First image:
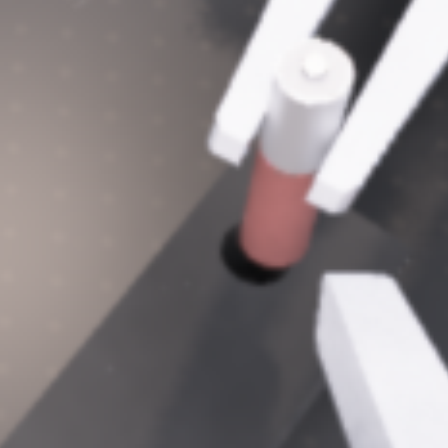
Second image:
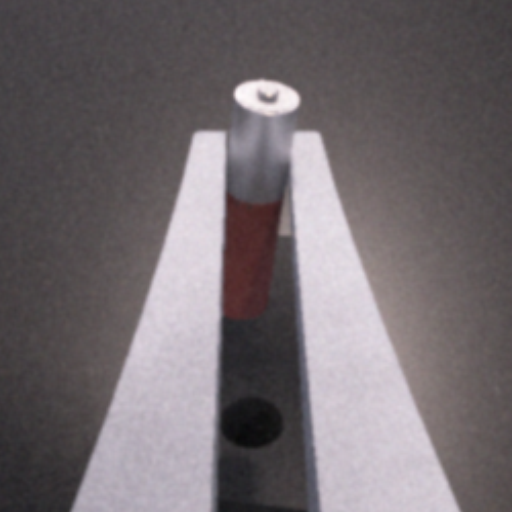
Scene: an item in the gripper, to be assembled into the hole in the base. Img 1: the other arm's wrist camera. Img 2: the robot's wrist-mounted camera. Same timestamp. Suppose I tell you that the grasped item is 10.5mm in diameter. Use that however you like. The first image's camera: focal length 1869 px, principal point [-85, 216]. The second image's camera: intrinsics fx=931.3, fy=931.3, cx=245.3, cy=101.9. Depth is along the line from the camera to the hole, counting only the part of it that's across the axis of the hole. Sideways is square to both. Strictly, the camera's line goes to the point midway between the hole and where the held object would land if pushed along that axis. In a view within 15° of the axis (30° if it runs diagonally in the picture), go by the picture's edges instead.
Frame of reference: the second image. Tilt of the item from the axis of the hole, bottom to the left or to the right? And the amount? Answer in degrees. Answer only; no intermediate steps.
left, 6°

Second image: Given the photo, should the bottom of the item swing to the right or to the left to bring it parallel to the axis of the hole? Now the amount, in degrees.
right, 6°

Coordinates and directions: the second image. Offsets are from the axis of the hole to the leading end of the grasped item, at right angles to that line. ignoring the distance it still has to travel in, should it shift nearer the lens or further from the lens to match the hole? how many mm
nearer the lens, 9 mm

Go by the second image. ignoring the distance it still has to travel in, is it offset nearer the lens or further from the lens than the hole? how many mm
further from the lens, 9 mm

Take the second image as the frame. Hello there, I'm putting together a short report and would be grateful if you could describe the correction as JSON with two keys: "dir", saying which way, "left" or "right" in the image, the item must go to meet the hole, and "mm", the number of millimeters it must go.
{"dir": "right", "mm": 2}
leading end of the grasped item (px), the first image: [274, 238]
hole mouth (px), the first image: [256, 252]
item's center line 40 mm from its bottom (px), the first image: [309, 86]
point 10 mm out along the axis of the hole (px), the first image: [269, 224]
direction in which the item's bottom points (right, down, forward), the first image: [0.04, 0.53, 0.85]
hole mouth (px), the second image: [251, 422]
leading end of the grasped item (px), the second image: [239, 301]
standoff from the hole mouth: 22 mm
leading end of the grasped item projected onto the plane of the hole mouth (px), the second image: [239, 386]
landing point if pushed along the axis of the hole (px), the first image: [245, 300]
